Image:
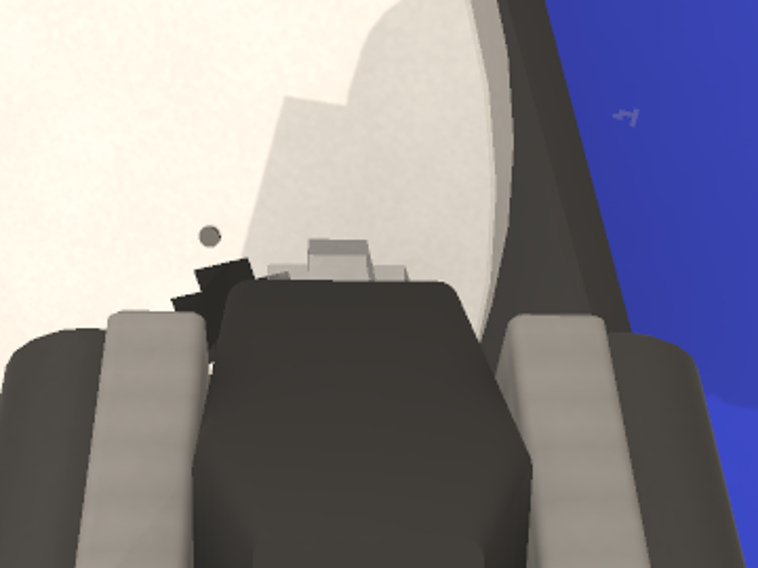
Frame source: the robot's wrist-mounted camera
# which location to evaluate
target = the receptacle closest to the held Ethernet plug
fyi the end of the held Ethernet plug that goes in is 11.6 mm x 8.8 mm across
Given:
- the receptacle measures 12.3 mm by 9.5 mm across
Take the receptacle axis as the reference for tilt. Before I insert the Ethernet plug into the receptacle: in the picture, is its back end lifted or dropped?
Lifted
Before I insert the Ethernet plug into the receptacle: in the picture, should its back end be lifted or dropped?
Dropped
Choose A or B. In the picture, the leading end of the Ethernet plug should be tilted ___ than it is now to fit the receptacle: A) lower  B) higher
B
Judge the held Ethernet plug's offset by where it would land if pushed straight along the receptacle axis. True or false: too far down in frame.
False
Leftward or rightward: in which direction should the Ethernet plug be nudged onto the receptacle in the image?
Leftward
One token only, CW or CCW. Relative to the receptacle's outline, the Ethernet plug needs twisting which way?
CCW
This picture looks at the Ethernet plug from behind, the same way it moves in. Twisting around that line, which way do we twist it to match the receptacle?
Counterclockwise.
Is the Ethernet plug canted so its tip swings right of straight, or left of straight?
Left
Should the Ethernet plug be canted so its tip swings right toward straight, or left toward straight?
Right
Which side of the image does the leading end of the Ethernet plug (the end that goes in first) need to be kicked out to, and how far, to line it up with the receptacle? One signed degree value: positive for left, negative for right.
-15°
